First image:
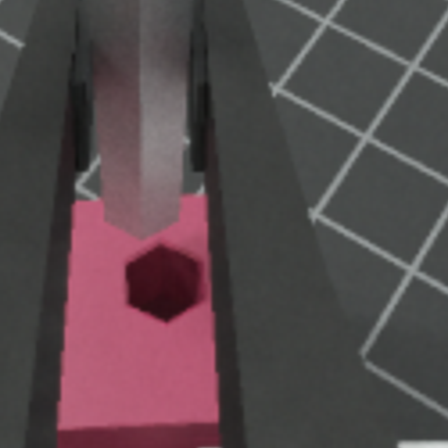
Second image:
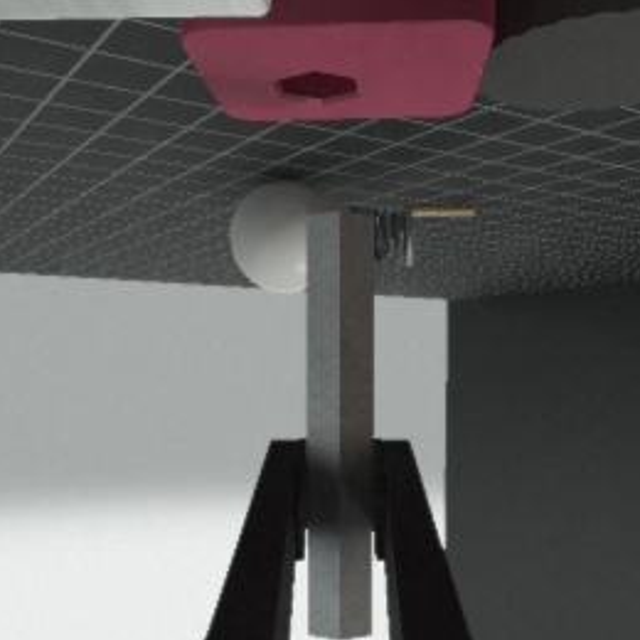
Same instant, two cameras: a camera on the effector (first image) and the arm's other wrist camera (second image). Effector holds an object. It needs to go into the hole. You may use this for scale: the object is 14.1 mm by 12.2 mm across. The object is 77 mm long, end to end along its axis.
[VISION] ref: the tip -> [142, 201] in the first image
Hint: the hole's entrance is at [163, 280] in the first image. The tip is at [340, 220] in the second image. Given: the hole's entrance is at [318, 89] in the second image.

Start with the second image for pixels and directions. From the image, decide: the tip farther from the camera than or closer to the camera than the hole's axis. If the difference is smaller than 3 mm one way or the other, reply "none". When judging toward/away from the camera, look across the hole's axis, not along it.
farther
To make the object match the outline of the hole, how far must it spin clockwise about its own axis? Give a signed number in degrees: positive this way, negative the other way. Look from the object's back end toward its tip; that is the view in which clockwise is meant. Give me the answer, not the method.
-3
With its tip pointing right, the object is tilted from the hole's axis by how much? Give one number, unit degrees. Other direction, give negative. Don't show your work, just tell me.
0
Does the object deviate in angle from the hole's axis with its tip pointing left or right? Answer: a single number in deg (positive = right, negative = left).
0
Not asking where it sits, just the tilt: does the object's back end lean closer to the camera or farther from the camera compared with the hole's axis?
closer
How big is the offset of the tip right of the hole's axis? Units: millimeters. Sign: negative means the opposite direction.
3.7
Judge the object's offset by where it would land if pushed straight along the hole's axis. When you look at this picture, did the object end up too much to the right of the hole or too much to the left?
right
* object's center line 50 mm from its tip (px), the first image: [140, 35]
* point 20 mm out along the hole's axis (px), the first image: [164, 230]
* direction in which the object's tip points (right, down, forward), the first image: [0.00, 0.52, 0.86]
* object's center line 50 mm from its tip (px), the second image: [340, 493]
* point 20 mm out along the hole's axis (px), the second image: [319, 209]
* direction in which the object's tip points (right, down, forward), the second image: [0.00, -0.99, -0.10]
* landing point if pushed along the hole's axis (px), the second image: [339, 98]
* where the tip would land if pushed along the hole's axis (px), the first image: [143, 256]
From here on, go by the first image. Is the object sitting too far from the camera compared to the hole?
Yes
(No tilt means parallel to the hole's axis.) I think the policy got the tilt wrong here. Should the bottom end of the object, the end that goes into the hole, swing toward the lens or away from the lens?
toward
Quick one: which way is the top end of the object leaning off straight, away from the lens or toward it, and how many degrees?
Toward the lens, 3°
